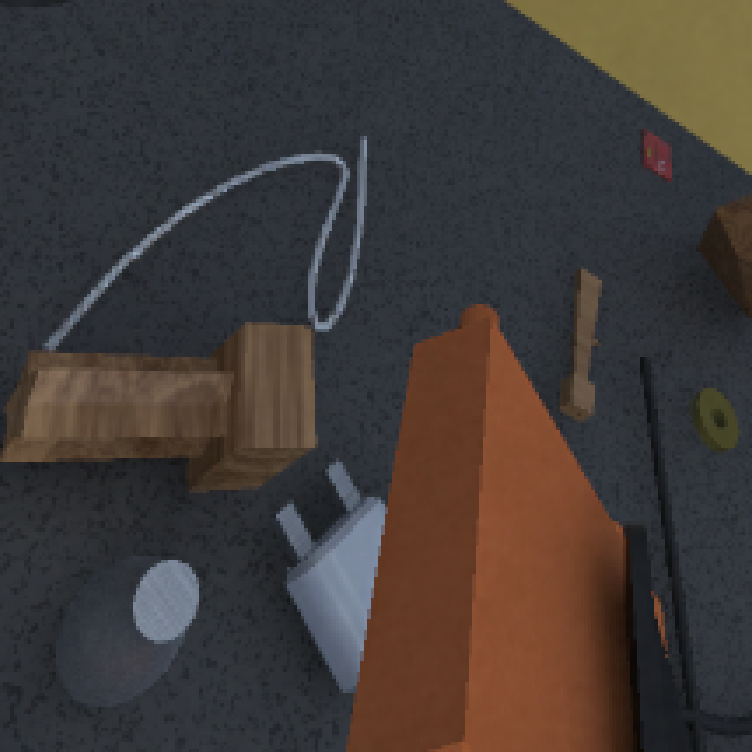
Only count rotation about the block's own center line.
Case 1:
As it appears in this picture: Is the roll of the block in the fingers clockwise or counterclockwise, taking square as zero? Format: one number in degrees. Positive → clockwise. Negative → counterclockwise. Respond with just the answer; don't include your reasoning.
-23.6
